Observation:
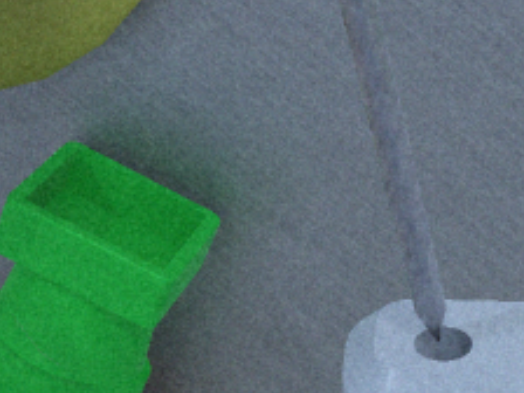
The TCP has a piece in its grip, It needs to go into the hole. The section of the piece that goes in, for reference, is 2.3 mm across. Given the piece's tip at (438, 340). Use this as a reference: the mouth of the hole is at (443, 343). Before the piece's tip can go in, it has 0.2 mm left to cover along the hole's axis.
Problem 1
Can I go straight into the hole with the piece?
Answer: No. Swing the piece's back end 9° right and 11° away from the camera, pivoting on its leading end. Then slide it straight in.
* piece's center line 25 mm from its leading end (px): (373, 67)
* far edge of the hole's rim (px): (443, 326)
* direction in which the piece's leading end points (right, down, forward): [0.14, 0.60, 0.79]
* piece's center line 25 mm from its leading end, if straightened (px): (439, 22)
